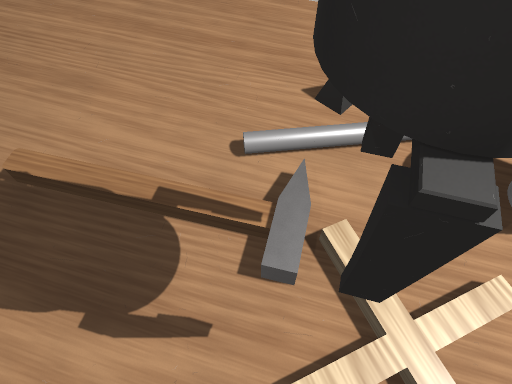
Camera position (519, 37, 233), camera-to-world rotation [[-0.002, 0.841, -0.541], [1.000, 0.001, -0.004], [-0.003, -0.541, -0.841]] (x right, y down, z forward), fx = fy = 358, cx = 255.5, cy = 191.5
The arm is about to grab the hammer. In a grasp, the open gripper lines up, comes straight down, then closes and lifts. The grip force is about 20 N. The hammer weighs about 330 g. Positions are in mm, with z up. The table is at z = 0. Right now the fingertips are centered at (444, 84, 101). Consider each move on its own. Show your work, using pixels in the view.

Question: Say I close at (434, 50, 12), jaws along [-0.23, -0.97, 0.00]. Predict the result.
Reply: Open fingertips: (231, 256) and (325, 277)
Their height above the table: 12 mm
Way in: clear.
The fingers overlap it by 11 mm from their tips.
Width at the pads: 22 mm
Once gripped, the pads press on it head-on.
Weight: about 330 g
Center of mass: (267, 221), 35 mm horizontally from the middle of where it's gripped
The pads can hold that.
Answer: It's held firmly, and lifts cleanly.

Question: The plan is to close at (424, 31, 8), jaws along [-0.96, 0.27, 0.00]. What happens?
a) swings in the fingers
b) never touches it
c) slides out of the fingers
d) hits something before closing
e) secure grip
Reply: Open fingertips: (234, 298) and (260, 215)
Their height above the table: 8 mm
Way in: a finger hits the hammer at (270, 210).
Answer: d

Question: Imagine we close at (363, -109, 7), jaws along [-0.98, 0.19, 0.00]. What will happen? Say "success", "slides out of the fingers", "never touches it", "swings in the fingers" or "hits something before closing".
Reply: Open fingertips: (46, 214) and (84, 148)
Their height above the table: 7 mm
Way in: clear.
The fingers overlap it by 10 mm from their tips.
Width at the pads: 20 mm
Once gripped, the pads press on it head-on.
Weight: about 330 g
Center of mass: (267, 221), 158 mm horizontally from the middle of where it's gripped
That's more twist than the pads can resist.
Answer: swings in the fingers

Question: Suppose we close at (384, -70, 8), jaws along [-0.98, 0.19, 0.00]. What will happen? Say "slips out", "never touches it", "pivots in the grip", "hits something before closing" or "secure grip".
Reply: Open fingertips: (93, 241) and (127, 169)
Their height above the table: 8 mm
Way in: clear.
The fingers overlap it by 9 mm from their tips.
Width at the pads: 20 mm
Once gripped, the pads press on it head-on.
Weight: about 330 g
Center of mass: (267, 221), 115 mm horizontally from the middle of where it's gripped
That's more twist than the pads can resist.
Answer: pivots in the grip

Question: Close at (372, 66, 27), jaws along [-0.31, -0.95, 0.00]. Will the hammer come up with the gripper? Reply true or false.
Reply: Open fingertips: (257, 163) and (342, 185)
Their height above the table: 27 mm
Way in: clear.
Between the pads: nothing. They close 5 mm short of it.
Answer: false
